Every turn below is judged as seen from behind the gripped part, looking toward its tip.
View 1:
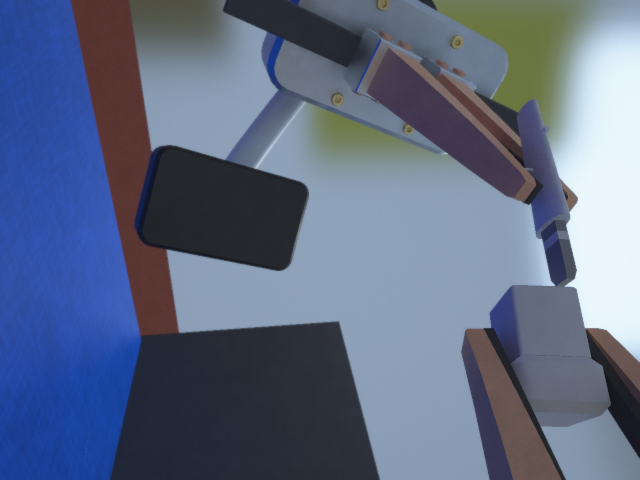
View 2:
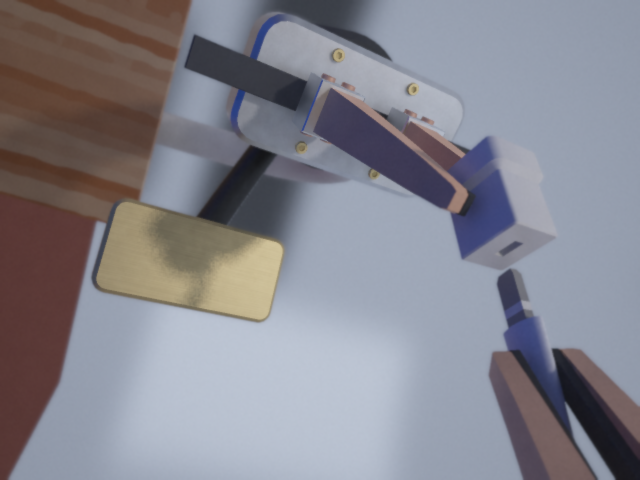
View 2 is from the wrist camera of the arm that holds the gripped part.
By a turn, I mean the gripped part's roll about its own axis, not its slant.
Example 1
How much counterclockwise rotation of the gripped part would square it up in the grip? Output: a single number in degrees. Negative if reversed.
21
